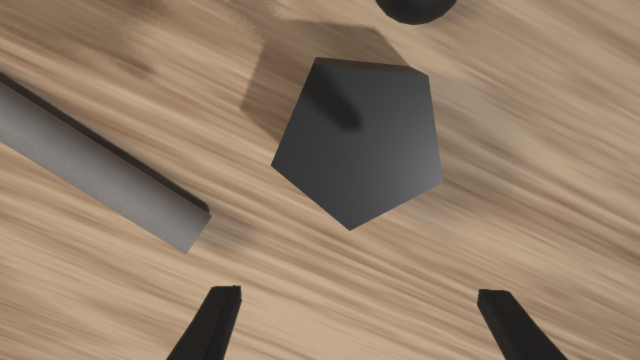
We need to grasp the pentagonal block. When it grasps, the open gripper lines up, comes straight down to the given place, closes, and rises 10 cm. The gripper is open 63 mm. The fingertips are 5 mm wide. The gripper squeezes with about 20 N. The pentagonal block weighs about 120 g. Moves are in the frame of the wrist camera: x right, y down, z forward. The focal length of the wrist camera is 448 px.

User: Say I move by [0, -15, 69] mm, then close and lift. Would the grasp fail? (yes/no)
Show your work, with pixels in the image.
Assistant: Open fingertips: [270, 217] and [419, 218]
Their height above the table: 44 mm
Way in: clear.
Between the pads: nothing. They close 4 mm short of it.
Answer: yes

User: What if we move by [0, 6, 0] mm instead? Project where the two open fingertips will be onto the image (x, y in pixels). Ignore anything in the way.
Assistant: [241, 314] and [477, 318]

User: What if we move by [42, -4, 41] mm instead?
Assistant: [377, 253] and [554, 256]

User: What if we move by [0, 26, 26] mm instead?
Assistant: [255, 352] and [449, 355]

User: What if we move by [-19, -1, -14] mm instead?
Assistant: [151, 303] and [417, 307]

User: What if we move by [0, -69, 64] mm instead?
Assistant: [269, 85] and [422, 86]

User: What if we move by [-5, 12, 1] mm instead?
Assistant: [225, 337] and [457, 341]

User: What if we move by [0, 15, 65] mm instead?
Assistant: [269, 290] and [421, 293]
